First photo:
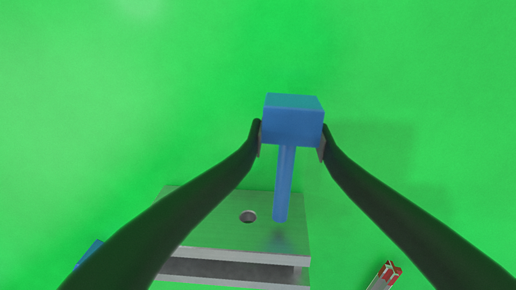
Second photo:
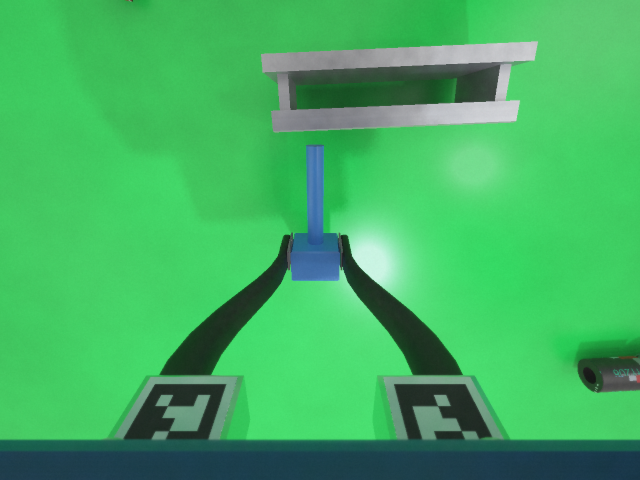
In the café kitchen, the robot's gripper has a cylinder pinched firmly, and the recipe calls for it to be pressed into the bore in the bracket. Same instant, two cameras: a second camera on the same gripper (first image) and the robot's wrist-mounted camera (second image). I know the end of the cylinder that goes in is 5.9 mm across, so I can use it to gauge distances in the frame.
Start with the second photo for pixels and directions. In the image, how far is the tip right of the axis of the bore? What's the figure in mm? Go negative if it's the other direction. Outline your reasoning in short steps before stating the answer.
Tip at [314, 145], bore at [353, 127]
Gap along the axis ≈ 5.0 mm
Pushed straight in, it lands at [314, 129]
Its miss has a component of 38.9 px left
Scale that way ≈ 3.06 px/mm
Offset = 38.9 / 3.06 = 12.7 mm
Answer: -12.7

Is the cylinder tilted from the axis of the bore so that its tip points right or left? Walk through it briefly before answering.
Tip at [314, 145]
30 mm back along its center line: [315, 230]
If it were straight, that would be at [318, 231]
The difference has a component of 3.3 px left
At about 2.73 px/mm, that's 3.3 / 2.73 = 1.2 mm
Its back end leans asin(1.2 / 30) = 2° that way, so its tip points right
Answer: right

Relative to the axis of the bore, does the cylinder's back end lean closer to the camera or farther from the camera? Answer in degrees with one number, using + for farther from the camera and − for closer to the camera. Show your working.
Tip at [314, 145]
30 mm back along its center line: [315, 230]
If it were straight, that would be at [318, 231]
The difference has a component of 1.4 px farther from the camera
At about 0.95 px/mm, that's 1.4 / 0.95 = 1.5 mm
Its back end leans asin(1.5 / 30) = 3° that way, so its tip points closer to the camera
Answer: 3

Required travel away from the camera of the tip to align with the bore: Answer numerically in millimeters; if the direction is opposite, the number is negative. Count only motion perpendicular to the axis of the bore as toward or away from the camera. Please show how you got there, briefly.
The second photo: tip at [314, 145], bore at [353, 127]
The first photo: tip at [279, 217], bore at [248, 216]
Let g be the gap along the axis, d the offset away from the second photo's camera, and s the offset to the right in the second photo
s ≈ -12.7 mm
In the second photo it looks 5.2 mm out along the axis: 1.0 g - 0.03 d = 5.2
In the first photo it looks -0.7 mm out along the axis: 0.73 g + 0.68 d + 0.06 s = -0.7
Solving: g = 5.0 mm, d = -5.3 mm
Answer: 5.3
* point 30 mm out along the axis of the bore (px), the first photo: [247, 154]
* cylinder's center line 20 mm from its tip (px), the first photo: [284, 173]
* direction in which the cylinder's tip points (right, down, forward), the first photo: [-0.05, 0.90, 0.42]
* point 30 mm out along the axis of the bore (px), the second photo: [352, 213]
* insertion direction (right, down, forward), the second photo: [-0.04, -0.93, -0.37]
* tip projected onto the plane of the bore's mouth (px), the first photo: [278, 226]

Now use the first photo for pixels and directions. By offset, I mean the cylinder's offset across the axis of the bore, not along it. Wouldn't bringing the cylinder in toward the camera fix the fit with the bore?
No

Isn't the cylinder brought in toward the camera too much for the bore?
Yes
